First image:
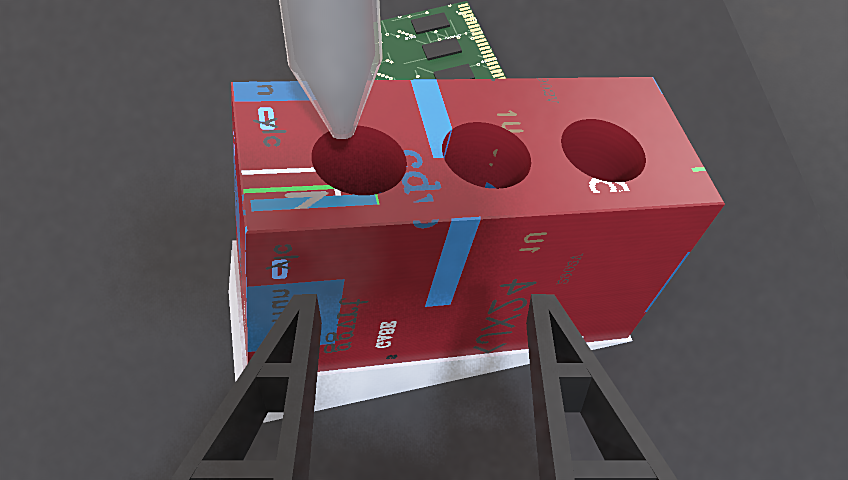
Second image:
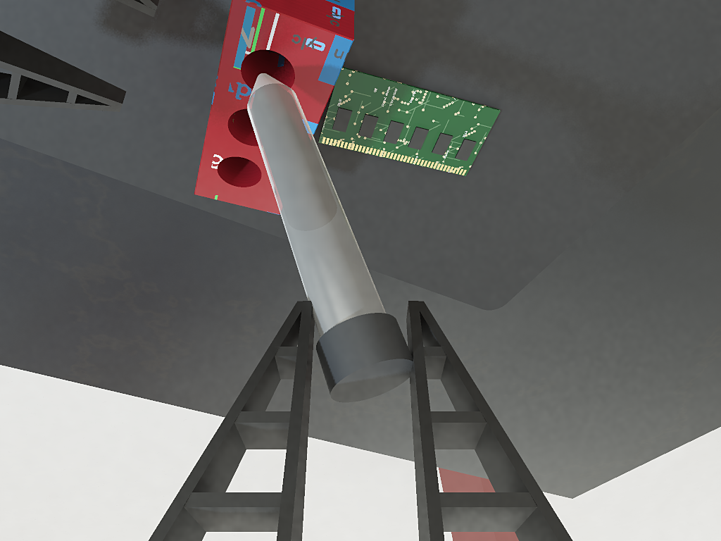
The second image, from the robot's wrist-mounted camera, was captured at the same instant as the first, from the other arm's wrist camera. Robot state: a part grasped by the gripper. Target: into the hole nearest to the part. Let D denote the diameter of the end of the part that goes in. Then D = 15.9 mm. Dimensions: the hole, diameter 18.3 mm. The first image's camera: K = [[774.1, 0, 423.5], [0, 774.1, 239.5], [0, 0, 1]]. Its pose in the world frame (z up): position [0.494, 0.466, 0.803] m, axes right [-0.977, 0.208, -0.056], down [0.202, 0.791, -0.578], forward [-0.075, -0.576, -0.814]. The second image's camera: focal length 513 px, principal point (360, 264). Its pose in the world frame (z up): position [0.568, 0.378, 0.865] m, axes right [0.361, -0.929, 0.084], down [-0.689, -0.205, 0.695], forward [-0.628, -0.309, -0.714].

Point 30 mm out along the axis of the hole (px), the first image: (378, 30)
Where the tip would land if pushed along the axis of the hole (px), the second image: (265, 62)
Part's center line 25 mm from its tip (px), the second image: (281, 128)
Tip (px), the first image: (343, 133)
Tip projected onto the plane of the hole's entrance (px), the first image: (339, 166)
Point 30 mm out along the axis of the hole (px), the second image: (258, 134)
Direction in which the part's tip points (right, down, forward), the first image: [0.03, 0.80, 0.60]

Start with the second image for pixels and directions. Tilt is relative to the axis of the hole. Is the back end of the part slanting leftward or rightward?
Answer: It slants rightward.

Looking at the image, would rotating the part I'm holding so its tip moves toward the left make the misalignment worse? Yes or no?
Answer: Yes
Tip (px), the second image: (263, 78)
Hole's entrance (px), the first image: (359, 159)

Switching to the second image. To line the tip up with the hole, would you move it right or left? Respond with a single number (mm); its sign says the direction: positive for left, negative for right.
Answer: -1

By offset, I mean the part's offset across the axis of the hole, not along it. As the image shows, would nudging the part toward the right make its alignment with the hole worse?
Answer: No
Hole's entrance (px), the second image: (268, 73)

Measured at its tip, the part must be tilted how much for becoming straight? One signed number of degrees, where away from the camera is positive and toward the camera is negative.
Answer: -6°

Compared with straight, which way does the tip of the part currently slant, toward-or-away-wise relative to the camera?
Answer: Away from the camera

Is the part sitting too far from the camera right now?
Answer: No
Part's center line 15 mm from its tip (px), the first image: (335, 54)
